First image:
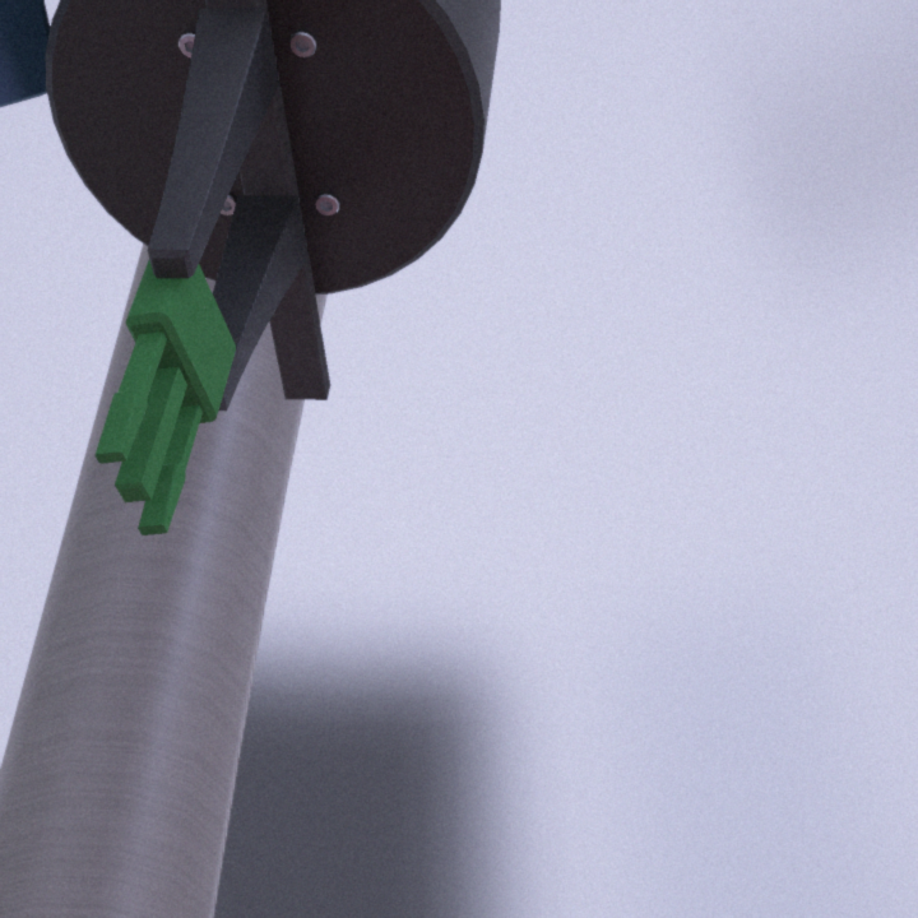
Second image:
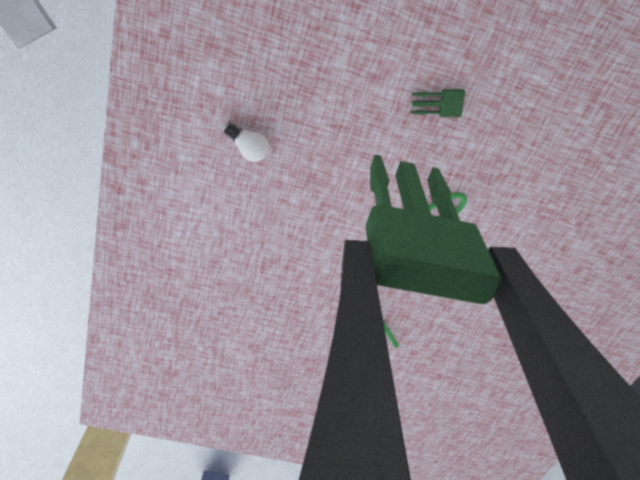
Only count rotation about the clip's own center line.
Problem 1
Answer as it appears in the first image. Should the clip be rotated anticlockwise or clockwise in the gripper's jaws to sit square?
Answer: clockwise
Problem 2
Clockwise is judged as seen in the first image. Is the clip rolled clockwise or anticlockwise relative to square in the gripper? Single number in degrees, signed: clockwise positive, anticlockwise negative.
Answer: -9.4
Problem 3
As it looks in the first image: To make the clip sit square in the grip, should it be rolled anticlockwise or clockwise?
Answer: clockwise
